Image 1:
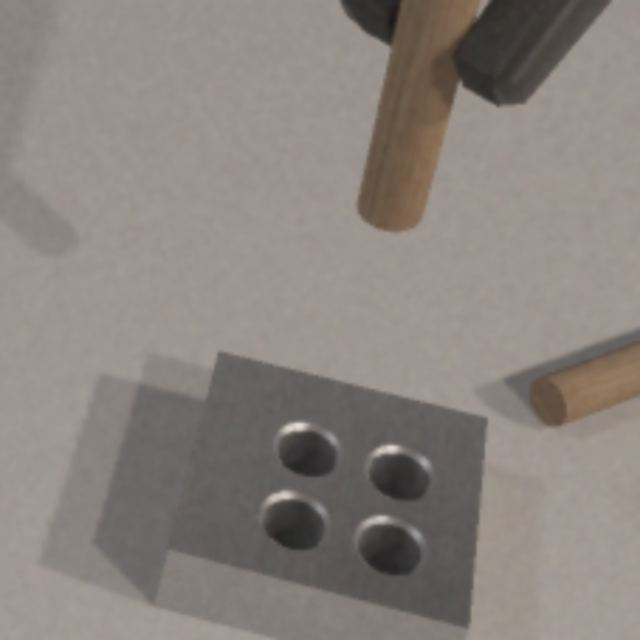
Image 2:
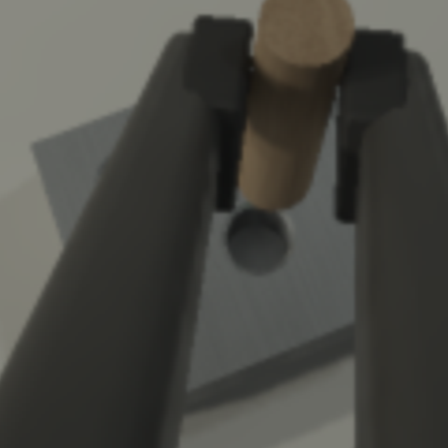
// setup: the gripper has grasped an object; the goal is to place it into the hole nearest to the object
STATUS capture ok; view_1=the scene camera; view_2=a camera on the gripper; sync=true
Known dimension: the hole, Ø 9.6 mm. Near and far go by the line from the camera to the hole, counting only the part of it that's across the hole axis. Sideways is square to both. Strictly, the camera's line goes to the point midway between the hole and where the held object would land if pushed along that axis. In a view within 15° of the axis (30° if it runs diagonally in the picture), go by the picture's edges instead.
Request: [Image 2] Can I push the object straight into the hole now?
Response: Not yet. Swing the object's rear end 2 deg to the left and 4 deg toward the bottom of the picture, pivoting on its tip. Shift the object 0.9 mm to the left and 3.6 mm toward the top of the picture. Then guide it straight in.
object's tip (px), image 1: (390, 208)
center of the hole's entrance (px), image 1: (308, 449)
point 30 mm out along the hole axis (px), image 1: (352, 317)
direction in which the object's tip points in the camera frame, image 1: [0.00, 0.66, 0.76]
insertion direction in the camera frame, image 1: [-0.08, 0.68, 0.73]
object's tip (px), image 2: (274, 173)
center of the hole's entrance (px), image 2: (258, 237)
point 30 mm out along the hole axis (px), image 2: (262, 183)
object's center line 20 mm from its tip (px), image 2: (288, 108)
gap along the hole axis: 47.9 mm
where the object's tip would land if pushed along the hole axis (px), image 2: (264, 262)
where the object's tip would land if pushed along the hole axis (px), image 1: (314, 433)
